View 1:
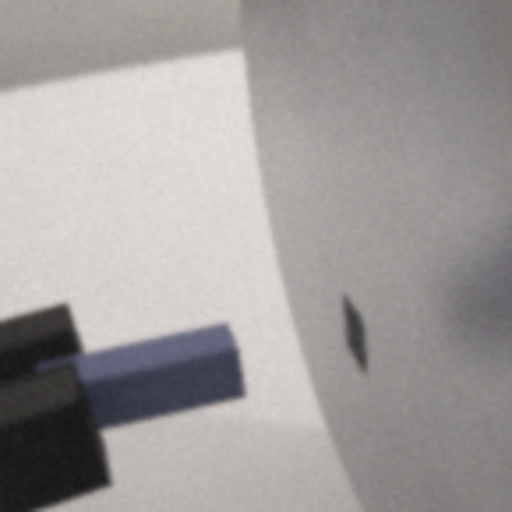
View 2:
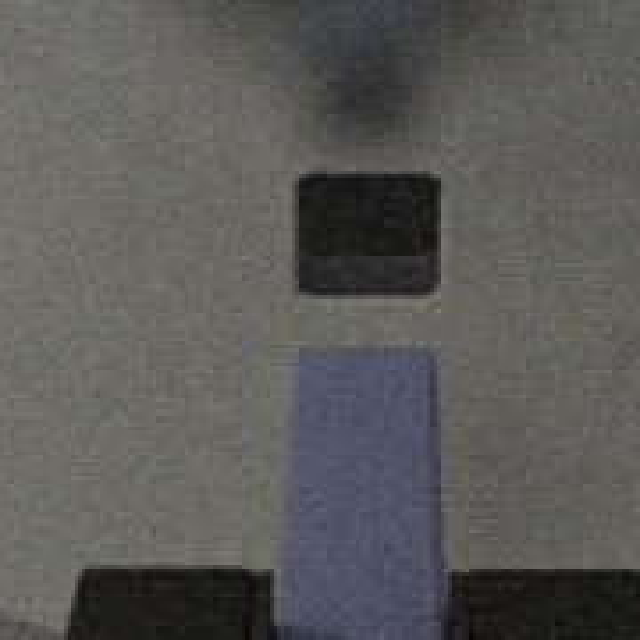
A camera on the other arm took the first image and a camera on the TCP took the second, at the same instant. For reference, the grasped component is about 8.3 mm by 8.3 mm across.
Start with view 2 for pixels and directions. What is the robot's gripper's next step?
It's lined up and straight, so slide it straight in.
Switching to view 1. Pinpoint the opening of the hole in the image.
[354, 335]
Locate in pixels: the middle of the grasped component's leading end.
[236, 359]
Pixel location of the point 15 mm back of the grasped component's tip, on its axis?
[132, 382]
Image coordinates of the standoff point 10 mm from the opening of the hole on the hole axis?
[287, 350]
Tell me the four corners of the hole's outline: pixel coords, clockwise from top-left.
[342, 291], [363, 321], [367, 379], [346, 347]
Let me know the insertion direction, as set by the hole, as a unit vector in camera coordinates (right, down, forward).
[0.94, -0.21, 0.27]
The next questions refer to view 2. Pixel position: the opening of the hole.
[368, 239]
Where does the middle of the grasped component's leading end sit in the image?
[363, 406]
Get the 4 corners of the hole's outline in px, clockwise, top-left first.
[295, 176], [442, 176], [440, 300], [297, 299]
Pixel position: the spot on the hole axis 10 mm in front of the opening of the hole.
[368, 333]
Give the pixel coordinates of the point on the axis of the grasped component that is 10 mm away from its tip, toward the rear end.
[362, 526]
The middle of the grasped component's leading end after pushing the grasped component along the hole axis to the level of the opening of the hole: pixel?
[364, 235]
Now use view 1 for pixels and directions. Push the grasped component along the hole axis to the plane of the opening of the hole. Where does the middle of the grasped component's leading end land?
[354, 332]
